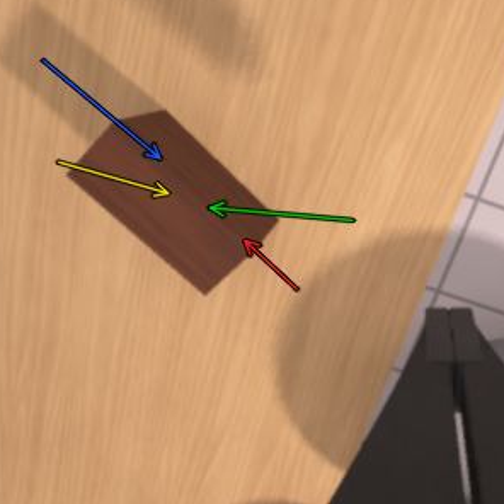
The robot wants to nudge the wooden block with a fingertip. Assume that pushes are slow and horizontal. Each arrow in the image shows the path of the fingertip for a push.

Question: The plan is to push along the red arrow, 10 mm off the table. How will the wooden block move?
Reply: It slides along with almost no turn.
